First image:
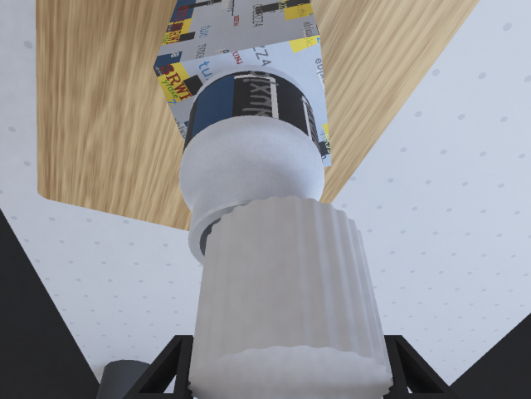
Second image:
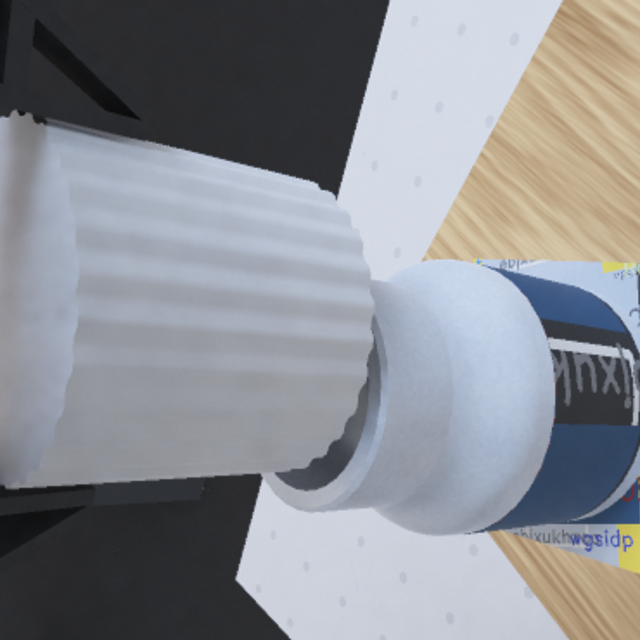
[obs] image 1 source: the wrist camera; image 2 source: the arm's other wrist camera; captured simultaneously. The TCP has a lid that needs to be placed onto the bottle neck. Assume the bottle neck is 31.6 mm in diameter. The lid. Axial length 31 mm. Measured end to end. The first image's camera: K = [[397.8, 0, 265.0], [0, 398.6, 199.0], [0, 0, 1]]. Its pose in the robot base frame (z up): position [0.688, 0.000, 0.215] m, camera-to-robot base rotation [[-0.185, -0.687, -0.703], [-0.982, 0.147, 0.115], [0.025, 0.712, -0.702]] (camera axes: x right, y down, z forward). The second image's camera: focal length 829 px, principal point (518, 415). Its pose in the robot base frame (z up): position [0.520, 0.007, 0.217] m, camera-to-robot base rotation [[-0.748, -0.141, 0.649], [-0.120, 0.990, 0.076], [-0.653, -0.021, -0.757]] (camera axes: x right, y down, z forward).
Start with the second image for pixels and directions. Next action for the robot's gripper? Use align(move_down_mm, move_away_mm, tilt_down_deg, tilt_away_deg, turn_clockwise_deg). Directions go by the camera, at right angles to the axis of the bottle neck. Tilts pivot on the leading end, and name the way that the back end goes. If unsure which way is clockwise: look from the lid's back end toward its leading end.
align(8.0, -0.9, -1, 0, 0)
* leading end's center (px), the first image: (284, 250)
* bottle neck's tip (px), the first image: (252, 246)
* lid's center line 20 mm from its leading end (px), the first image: (287, 330)
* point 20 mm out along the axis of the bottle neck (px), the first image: (252, 321)
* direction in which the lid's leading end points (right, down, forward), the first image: [0.00, -0.71, 0.70]
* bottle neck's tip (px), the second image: (305, 391)
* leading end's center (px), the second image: (282, 326)
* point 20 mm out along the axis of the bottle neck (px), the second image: (153, 383)
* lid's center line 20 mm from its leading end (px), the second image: (121, 312)
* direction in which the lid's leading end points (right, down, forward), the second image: [0.66, 0.00, 0.75]
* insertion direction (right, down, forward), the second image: [0.65, 0.02, 0.76]
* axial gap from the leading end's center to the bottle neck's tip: 4 mm
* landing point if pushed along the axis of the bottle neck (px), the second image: (306, 329)
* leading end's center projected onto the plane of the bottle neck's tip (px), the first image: (283, 238)
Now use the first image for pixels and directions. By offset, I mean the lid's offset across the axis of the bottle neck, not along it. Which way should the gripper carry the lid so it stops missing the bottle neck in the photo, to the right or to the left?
It should carry it to the left.
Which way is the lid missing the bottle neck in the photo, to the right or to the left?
It's missing it to the right.
